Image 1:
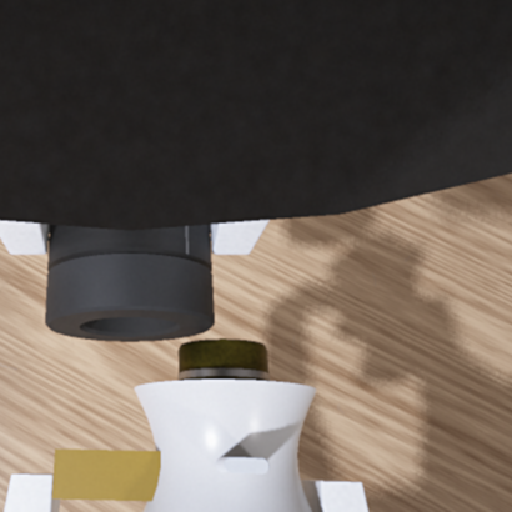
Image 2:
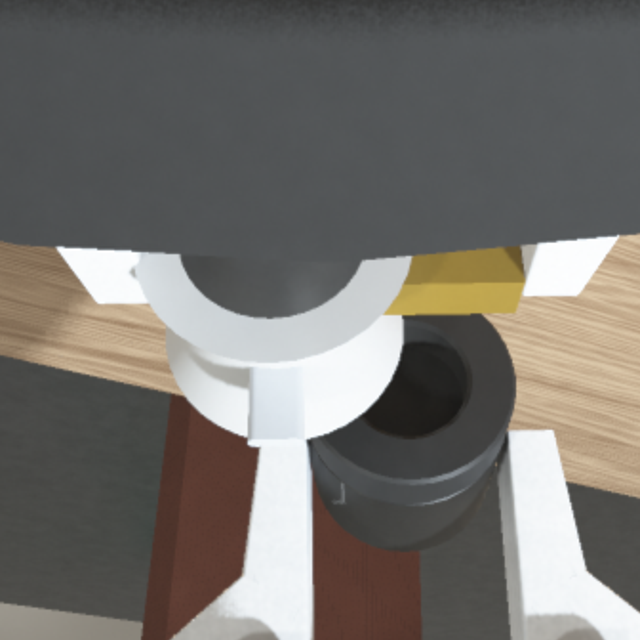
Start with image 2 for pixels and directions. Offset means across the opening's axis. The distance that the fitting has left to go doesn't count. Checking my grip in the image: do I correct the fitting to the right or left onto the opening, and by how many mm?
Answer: Right, 12.5 mm
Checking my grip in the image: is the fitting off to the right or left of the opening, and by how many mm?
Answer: Left, 12.5 mm
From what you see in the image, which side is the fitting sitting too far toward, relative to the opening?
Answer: The left
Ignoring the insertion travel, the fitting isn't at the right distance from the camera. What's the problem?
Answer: It's too far from the camera.
